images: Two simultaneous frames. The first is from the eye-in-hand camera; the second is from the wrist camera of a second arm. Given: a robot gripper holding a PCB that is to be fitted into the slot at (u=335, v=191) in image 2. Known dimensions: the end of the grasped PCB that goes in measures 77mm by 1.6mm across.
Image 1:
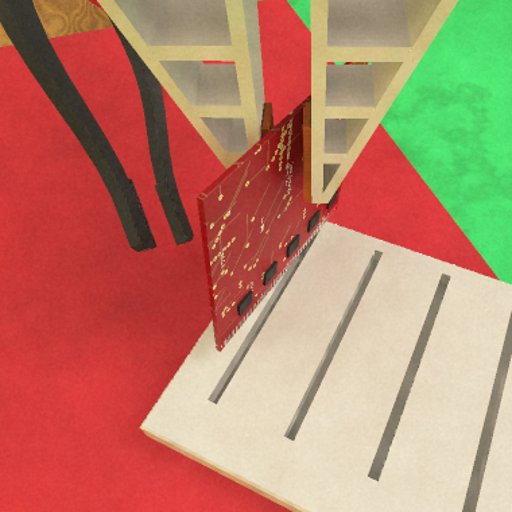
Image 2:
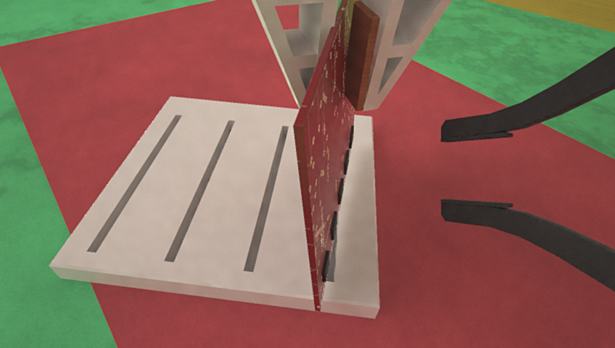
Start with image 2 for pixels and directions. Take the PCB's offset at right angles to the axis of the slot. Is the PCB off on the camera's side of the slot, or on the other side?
the camera's side

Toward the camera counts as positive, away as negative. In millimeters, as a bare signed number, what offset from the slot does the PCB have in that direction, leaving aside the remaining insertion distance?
12

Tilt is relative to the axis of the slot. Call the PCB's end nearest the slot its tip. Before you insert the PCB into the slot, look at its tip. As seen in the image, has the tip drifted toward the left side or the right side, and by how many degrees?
The right side, 6 degrees

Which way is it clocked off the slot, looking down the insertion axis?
Clockwise

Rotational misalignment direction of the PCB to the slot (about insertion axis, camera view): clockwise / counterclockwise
clockwise

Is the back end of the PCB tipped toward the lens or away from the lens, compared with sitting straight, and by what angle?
Toward the lens, 2°

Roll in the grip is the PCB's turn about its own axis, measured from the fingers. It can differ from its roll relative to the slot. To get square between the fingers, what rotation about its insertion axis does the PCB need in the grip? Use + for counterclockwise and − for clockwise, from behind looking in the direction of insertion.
30°

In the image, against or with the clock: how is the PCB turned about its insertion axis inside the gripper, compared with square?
with the clock

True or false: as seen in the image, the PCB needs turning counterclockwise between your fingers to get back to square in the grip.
True

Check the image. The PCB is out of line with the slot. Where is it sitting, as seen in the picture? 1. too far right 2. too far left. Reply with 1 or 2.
1

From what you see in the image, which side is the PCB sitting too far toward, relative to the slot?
The right
